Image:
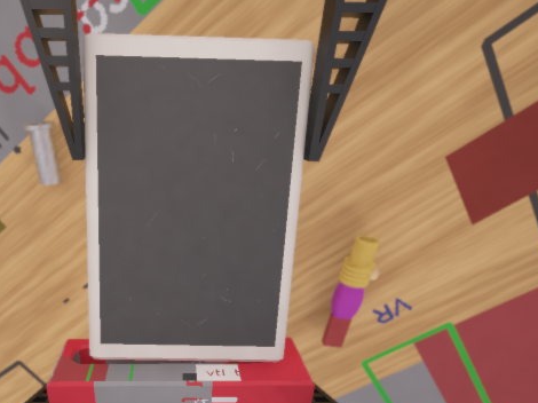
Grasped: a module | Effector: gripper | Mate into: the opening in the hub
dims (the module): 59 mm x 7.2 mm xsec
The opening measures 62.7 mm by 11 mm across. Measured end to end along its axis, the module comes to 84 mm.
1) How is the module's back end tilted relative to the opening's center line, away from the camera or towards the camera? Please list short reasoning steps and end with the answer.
If it were straight, the module would be seen about 59° from end-on
It's seen about 74° from end-on
Its back end leans 74 - 59 = 15° away from the camera, so its leading end points towards the camera
Final answer: Away
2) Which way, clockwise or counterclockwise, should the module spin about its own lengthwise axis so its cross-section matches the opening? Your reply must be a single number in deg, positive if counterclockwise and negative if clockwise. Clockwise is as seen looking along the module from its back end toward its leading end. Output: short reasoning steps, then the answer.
Across its leading end, its midline runs from (94, 356) to (277, 359)
Matched to the opening, that would run from (94, 355) to (278, 360)
So it's rolled about 2° counterclockwise
Final answer: -2
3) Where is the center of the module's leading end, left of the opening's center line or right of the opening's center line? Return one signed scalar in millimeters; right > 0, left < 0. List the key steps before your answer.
Leading end at (186, 358), opening at (170, 353)
Gap along the axis ≈ 2.1 mm
Pushed straight in, it lands at (186, 363)
Its miss has a component of 16.2 px right
Scale that way ≈ 3.17 px/mm
Offset = 16.2 / 3.17 = 5.1 mm
Final answer: +5.1
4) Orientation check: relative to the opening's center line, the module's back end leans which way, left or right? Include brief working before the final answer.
Leading end at (186, 358)
50 mm back along its center line: (193, 184)
If it were straight, that would be at (187, 186)
The difference has a component of 7.0 px right
At about 3.82 px/mm, that's 7.0 / 3.82 = 1.8 mm
Its back end leans asin(1.8 / 50) = 2° that way, so its leading end points left
Final answer: Right
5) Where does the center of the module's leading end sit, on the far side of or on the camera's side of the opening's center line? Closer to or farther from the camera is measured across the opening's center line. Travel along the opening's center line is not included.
Camera's side
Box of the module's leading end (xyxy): [94, 354, 279, 361]
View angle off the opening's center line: 59 degrees
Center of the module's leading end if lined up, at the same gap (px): (170, 347)
